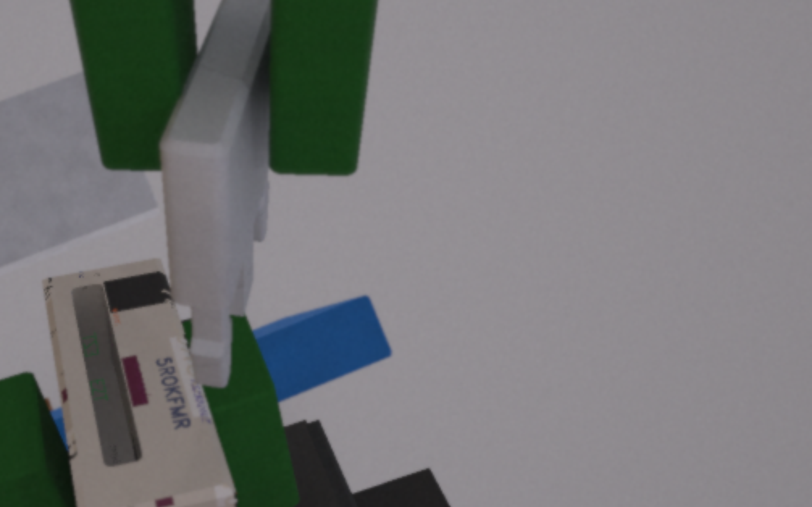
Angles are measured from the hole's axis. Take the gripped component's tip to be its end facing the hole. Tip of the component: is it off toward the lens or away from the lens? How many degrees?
Away from the lens, 5°
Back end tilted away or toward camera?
toward
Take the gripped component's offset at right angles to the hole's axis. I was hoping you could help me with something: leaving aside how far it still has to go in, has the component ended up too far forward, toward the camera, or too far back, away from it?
back
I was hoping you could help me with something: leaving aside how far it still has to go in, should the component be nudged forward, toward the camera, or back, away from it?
forward
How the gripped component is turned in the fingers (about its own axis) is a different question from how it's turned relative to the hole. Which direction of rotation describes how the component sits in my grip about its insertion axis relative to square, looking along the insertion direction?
Clockwise
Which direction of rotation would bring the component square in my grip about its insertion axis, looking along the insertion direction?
Counterclockwise
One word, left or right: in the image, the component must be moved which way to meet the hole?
left
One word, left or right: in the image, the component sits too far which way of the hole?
right
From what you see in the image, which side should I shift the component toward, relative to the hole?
The left
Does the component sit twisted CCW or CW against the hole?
It sits twisted 26° CW.
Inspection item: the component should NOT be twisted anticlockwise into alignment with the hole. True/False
False
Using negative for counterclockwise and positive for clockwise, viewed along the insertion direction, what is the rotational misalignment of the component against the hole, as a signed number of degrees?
+26°
